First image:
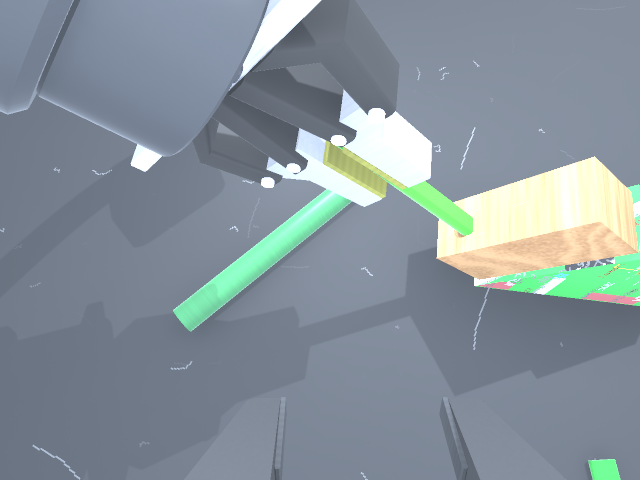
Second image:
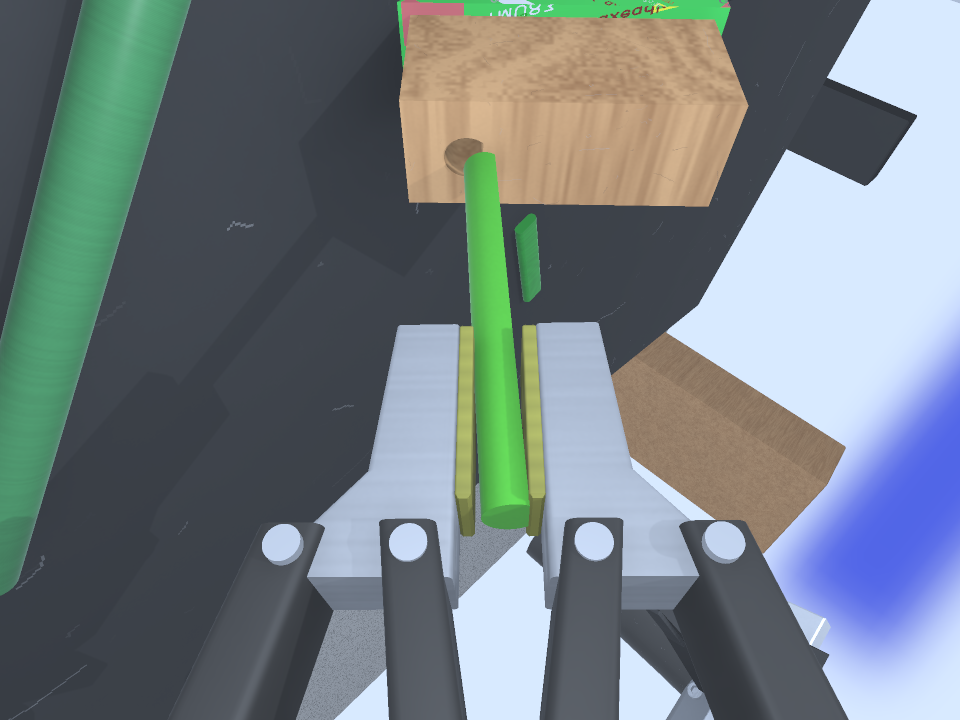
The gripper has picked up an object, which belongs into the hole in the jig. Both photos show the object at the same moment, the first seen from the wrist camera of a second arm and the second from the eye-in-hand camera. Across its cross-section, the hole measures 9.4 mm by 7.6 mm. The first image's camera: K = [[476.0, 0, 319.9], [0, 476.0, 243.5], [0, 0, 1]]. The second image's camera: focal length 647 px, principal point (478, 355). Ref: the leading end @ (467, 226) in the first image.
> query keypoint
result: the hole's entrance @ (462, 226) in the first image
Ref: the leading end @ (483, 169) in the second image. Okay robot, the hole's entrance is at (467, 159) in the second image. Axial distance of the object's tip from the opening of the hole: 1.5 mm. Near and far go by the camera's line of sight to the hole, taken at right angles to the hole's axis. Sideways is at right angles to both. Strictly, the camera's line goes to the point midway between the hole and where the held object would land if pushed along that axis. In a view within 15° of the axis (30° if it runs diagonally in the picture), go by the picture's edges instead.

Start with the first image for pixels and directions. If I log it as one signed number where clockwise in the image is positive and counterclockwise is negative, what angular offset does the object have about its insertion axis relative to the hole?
-2.6°

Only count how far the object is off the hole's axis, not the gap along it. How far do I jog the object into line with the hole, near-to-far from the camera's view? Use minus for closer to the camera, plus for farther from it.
+3.5 mm

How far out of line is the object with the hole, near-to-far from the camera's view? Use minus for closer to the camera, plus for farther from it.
-3.5 mm

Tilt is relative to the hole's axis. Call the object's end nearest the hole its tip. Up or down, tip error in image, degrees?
Down 3.4°
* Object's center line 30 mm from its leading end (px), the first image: (423, 193)
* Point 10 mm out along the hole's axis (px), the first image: (447, 217)
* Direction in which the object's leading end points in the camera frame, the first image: [0.73, 0.38, 0.57]
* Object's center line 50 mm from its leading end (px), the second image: (499, 367)
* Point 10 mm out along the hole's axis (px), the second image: (466, 192)
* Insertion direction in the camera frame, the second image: [0.01, -0.82, 0.58]
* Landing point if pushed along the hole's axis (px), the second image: (483, 164)
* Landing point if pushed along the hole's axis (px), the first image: (469, 227)

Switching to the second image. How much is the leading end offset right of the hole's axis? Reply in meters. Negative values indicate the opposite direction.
0.0034

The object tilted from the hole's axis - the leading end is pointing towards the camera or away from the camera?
Away

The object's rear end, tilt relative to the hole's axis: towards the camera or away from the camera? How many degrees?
Towards, 2.1°
